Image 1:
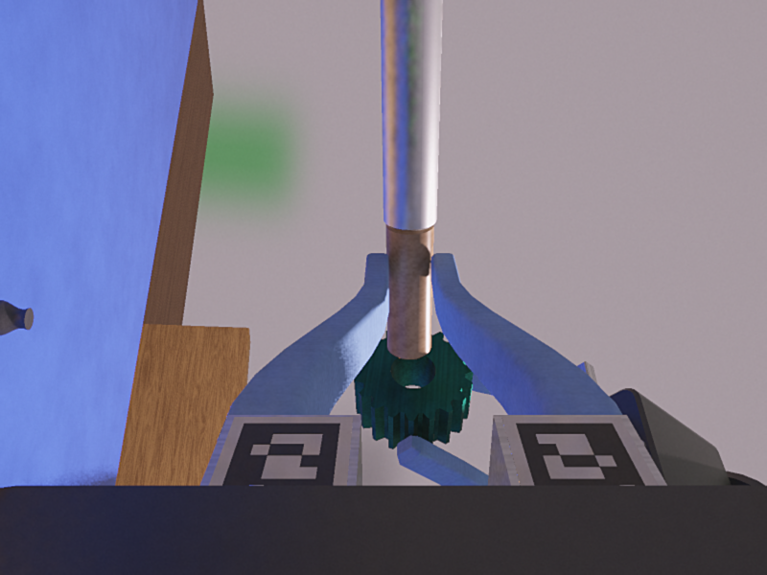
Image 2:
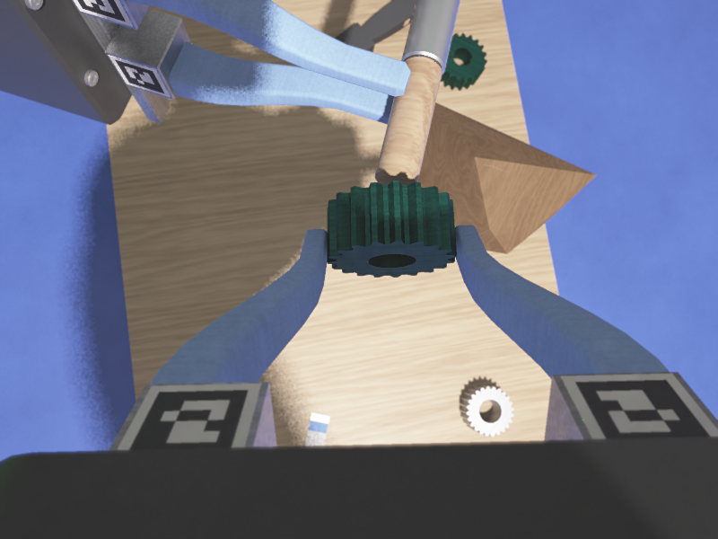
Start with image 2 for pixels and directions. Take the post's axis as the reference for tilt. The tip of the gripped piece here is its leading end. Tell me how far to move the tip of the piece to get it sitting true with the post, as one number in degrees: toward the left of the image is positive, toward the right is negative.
-14.3°
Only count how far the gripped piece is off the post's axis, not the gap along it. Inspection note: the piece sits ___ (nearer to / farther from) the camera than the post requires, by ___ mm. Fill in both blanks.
Nearer to, 1.2 mm
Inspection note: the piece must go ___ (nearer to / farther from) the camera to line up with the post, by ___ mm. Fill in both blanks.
Farther from, 1.2 mm
